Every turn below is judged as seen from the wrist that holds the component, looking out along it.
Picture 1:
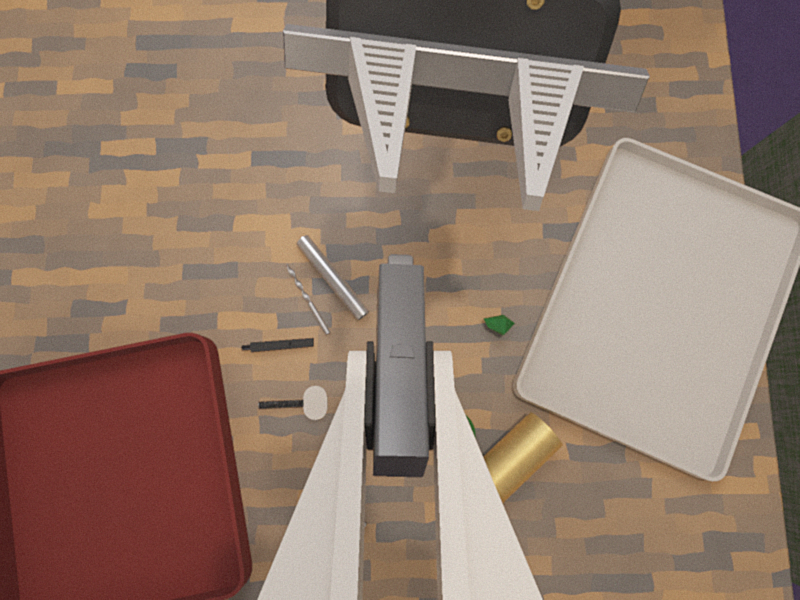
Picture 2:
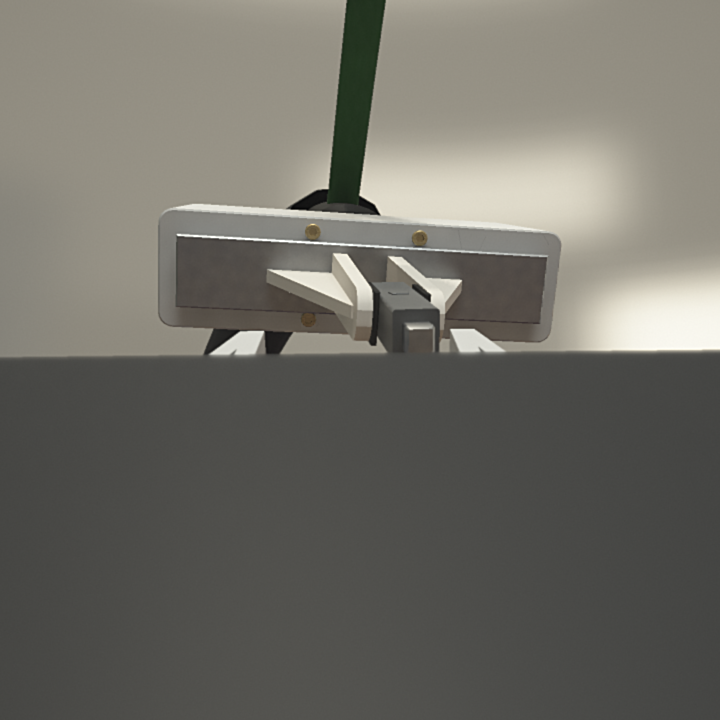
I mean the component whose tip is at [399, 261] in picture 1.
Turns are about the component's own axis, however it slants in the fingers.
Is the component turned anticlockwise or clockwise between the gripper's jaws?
Clockwise
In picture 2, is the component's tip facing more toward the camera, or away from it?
Toward
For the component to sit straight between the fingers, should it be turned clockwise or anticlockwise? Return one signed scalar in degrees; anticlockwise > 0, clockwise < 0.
4.4
